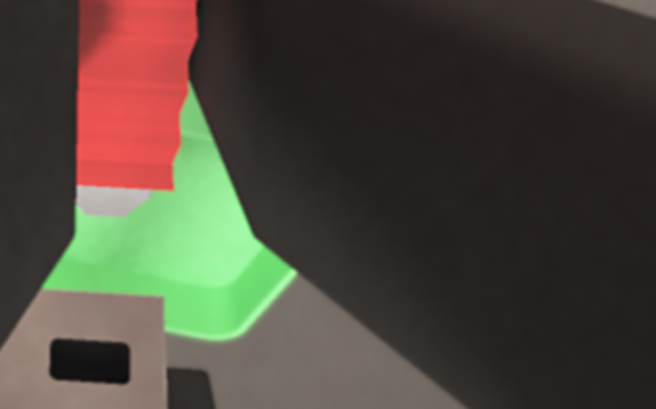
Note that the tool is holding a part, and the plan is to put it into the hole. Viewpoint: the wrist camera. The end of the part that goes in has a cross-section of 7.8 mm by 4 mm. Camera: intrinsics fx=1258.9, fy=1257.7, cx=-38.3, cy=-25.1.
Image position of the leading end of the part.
(104,208)
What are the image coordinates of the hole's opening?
(89,361)
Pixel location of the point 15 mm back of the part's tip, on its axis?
(115,94)
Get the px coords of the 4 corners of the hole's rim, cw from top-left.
(50,337), (130,342), (130,385), (48,380)
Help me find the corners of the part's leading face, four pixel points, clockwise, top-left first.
(85,199), (124,201), (124,217), (84,215)
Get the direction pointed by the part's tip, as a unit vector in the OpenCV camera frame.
[0.02, 0.76, 0.65]
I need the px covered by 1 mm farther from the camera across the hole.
8.6
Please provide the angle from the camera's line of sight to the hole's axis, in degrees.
26
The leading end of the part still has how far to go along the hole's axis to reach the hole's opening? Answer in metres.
0.0298 m
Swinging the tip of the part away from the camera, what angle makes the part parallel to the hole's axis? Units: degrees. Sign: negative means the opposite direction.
+6
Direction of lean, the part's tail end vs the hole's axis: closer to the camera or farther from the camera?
Farther
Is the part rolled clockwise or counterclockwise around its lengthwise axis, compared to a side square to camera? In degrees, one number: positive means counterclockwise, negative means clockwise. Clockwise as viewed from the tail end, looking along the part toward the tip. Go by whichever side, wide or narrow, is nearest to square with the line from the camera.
+4
